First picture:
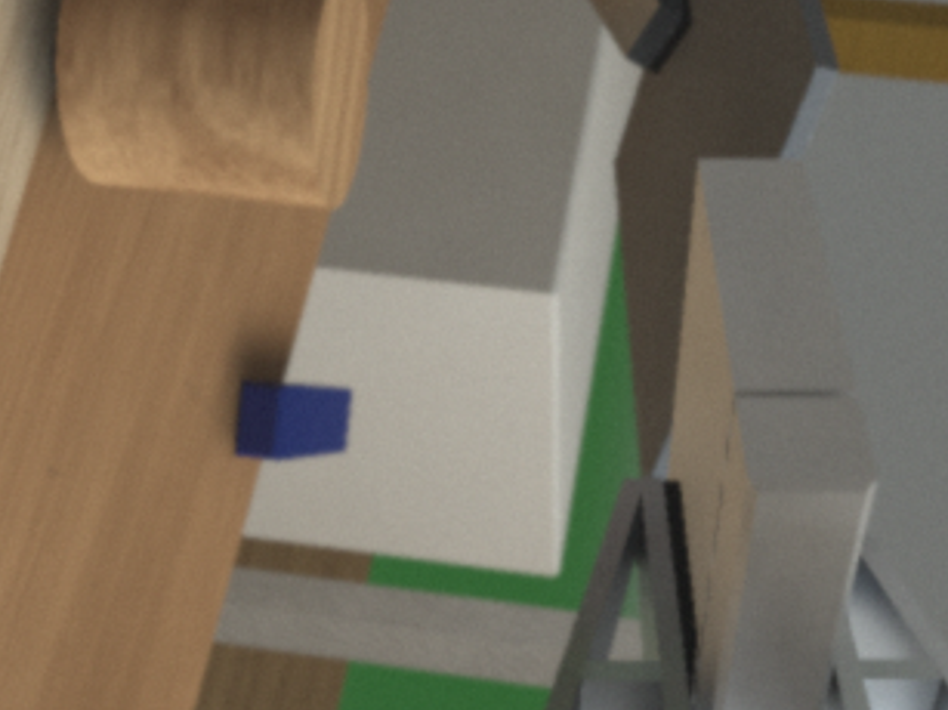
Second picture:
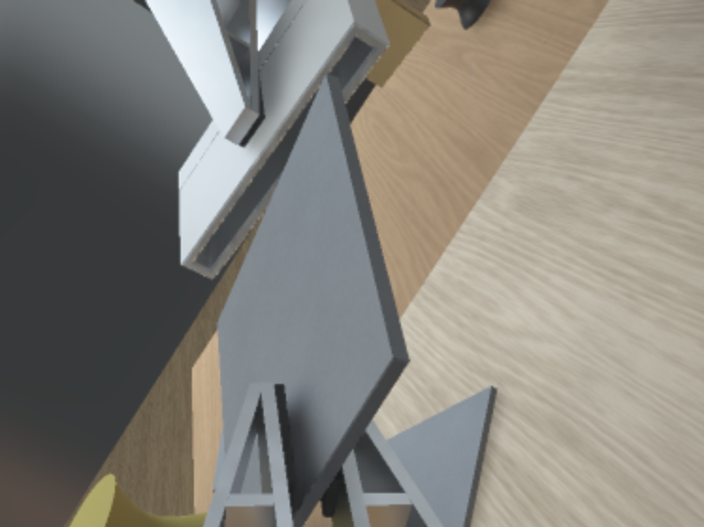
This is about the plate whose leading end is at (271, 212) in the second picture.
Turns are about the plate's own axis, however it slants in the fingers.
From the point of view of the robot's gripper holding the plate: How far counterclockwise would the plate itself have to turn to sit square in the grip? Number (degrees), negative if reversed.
16.6
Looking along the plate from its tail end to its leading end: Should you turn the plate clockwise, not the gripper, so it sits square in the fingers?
No
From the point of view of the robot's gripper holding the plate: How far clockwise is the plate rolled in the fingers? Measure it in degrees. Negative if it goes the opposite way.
16.6
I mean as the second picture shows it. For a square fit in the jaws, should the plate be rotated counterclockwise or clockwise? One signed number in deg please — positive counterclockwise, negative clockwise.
16.6
